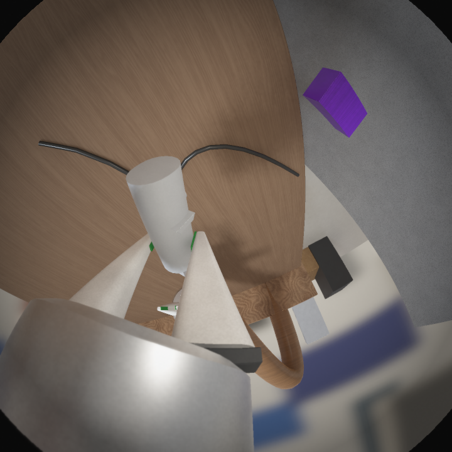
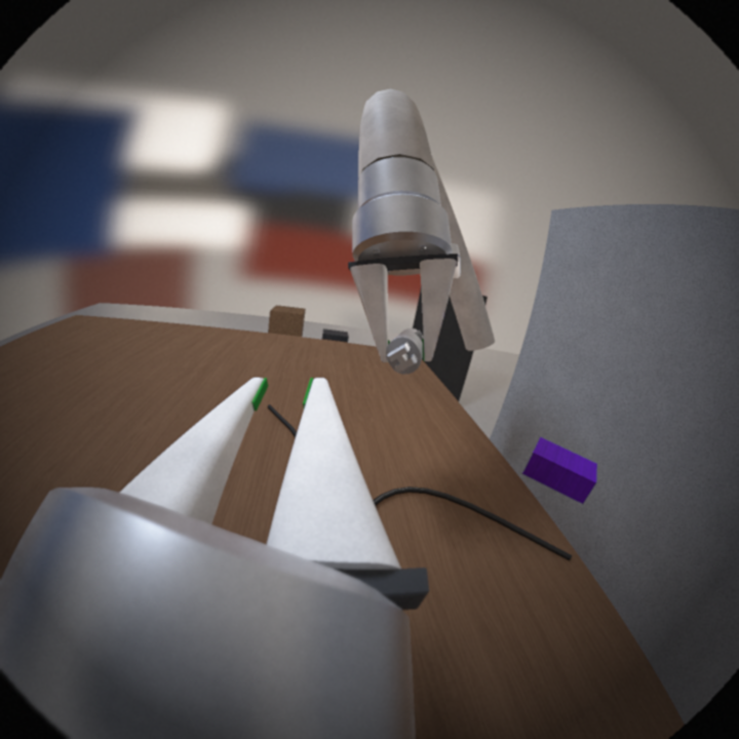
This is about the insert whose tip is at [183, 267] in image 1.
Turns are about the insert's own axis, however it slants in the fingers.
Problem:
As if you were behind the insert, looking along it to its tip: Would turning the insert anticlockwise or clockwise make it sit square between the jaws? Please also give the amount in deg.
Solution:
anticlockwise, 28°
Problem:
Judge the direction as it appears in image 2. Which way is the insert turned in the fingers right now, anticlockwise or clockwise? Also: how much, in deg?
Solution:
anticlockwise, 28°
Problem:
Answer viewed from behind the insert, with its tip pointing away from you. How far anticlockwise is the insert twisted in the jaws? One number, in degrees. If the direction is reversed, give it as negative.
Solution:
-28
